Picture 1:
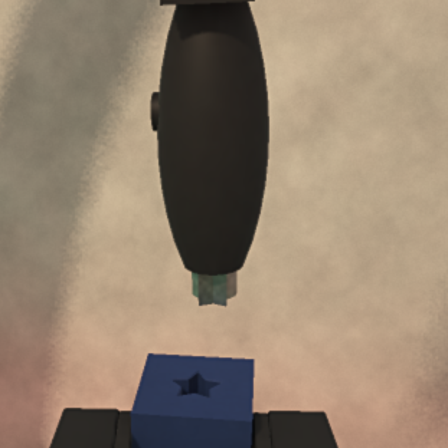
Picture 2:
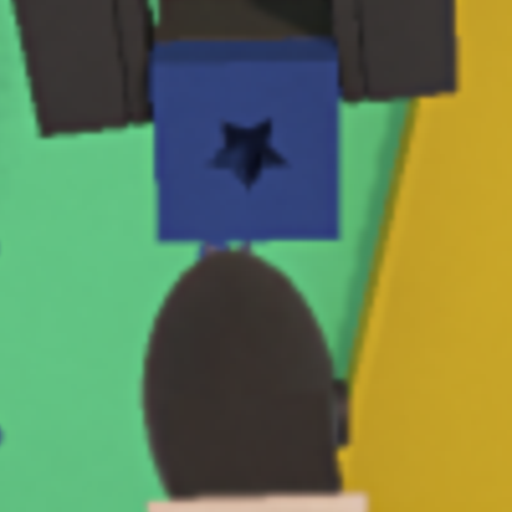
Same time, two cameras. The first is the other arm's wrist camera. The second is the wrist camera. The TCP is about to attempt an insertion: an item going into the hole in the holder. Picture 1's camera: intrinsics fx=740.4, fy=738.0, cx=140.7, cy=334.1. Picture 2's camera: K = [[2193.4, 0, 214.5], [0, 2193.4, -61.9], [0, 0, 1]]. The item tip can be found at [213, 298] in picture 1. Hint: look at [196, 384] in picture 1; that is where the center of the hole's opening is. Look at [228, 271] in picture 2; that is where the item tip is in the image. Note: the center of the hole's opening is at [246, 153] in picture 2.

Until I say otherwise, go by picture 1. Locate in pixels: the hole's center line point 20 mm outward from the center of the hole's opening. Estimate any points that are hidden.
[198, 242]

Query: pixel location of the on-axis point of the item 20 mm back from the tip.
[212, 147]

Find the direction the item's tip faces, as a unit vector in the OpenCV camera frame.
[0.05, 0.89, 0.46]

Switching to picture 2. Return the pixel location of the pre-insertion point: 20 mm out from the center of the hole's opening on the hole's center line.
[251, 248]

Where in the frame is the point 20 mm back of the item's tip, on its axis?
[238, 387]

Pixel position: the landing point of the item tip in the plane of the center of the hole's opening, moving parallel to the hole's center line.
[227, 223]

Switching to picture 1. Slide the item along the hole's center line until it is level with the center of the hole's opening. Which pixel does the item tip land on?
[212, 362]

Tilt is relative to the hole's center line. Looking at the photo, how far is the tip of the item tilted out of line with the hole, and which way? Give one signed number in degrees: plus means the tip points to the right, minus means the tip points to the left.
2°

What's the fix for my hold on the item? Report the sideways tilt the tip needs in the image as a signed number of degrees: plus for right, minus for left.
-2°

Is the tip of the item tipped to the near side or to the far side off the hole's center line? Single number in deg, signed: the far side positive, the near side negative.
0

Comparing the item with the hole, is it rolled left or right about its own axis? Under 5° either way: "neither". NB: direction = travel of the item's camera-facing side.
neither

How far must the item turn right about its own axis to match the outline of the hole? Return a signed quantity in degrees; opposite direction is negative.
0

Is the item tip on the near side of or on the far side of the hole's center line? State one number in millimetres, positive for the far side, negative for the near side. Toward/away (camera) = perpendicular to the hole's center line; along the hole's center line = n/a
+6

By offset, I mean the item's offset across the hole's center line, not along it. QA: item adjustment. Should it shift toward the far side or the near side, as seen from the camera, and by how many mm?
Near side, 6 mm
